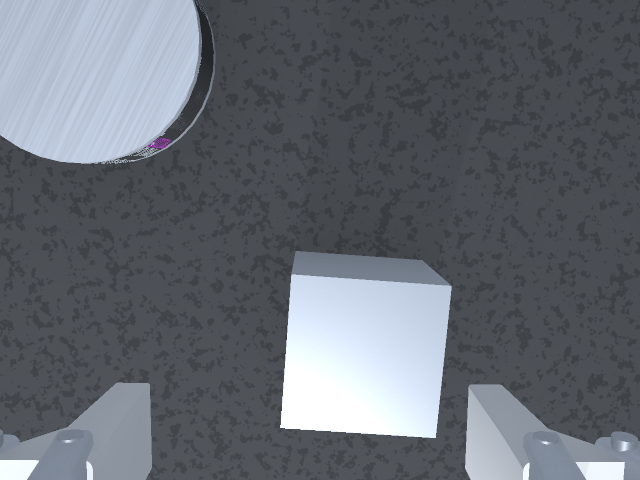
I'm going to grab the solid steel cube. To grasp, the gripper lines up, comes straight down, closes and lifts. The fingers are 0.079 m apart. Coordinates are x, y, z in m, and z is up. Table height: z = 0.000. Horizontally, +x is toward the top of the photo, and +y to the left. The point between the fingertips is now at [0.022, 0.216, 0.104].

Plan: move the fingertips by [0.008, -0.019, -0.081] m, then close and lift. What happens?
It's held firmly, and lifts cleanly.

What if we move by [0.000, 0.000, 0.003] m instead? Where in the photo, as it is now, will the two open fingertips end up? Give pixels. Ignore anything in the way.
[147, 432] and [470, 433]

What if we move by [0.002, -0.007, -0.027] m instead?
[199, 378] and [467, 379]
